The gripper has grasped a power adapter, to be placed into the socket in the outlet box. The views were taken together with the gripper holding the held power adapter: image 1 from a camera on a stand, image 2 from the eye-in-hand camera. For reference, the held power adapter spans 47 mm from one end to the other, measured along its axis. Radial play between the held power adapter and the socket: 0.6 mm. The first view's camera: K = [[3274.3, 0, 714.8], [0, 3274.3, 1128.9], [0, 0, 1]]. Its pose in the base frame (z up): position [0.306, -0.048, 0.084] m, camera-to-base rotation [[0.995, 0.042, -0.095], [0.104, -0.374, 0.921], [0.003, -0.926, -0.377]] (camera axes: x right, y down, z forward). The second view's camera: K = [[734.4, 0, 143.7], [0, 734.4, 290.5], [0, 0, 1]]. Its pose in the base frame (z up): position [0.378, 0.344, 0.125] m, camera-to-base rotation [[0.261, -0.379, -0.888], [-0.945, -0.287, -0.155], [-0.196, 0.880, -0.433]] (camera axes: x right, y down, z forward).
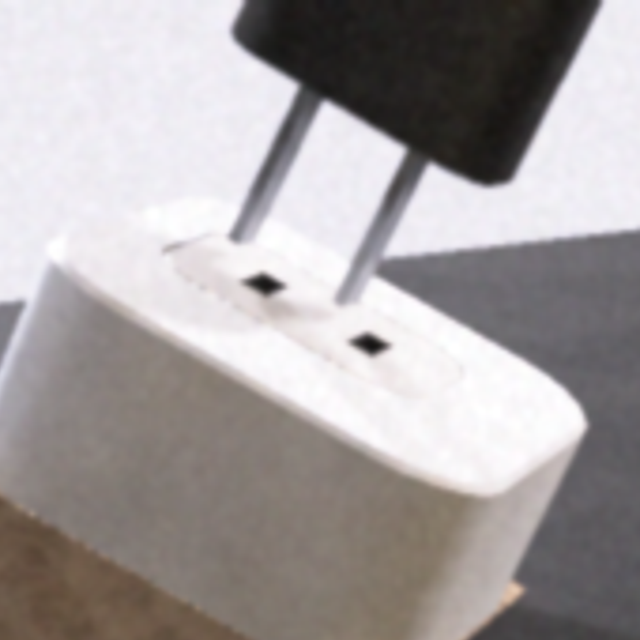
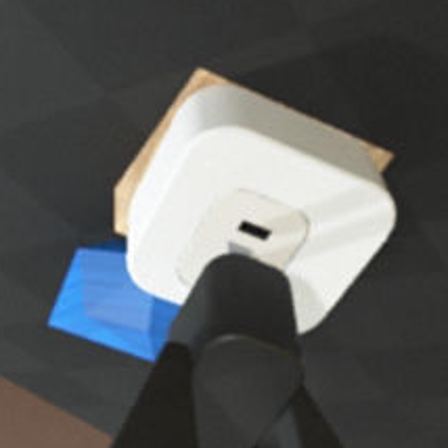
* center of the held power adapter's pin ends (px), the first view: [291, 274]
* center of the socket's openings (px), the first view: [317, 314]
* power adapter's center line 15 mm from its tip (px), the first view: [355, 144]
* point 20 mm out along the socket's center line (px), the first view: [395, 139]
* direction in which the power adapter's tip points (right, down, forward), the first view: [-0.48, 0.80, 0.35]
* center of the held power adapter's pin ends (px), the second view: [226, 265]
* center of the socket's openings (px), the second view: [241, 250]
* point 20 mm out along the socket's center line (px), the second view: [250, 302]
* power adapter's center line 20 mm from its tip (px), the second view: [227, 315]
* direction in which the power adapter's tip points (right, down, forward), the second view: [0.07, -0.58, 0.81]
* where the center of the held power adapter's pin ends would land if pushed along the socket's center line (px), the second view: [225, 261]
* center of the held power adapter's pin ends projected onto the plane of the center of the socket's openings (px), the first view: [285, 289]
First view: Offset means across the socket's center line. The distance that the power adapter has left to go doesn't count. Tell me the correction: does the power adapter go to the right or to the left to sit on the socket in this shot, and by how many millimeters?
To the right, 4.1 millimeters
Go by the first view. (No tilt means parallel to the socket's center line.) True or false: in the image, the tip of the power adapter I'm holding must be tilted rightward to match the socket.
True
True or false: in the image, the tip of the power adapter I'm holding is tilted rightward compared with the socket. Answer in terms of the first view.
False
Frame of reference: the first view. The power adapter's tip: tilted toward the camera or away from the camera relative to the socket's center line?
toward
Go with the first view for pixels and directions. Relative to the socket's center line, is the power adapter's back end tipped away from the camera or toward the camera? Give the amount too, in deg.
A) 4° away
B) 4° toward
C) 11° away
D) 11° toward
A
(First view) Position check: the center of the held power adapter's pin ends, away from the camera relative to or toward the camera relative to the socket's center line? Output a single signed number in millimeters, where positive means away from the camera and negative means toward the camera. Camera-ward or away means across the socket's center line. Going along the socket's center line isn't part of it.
3.0
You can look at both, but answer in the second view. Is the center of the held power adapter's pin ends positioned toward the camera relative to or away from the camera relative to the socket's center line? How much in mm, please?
2.7 mm away
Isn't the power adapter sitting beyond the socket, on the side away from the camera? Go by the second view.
Yes
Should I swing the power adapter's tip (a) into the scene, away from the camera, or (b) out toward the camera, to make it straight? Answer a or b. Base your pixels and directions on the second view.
b
